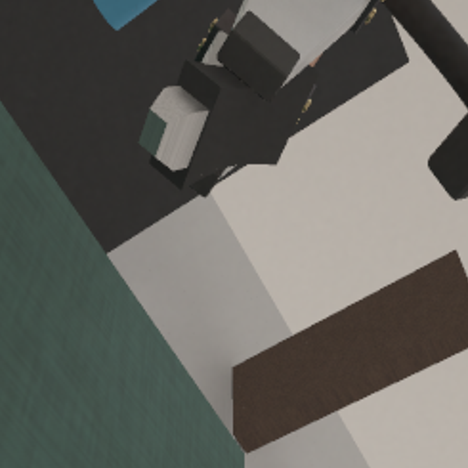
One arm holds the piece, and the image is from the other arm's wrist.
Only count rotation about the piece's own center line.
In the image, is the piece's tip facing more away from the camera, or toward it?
Toward
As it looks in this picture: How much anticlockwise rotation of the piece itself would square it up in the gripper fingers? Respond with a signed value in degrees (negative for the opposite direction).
-12
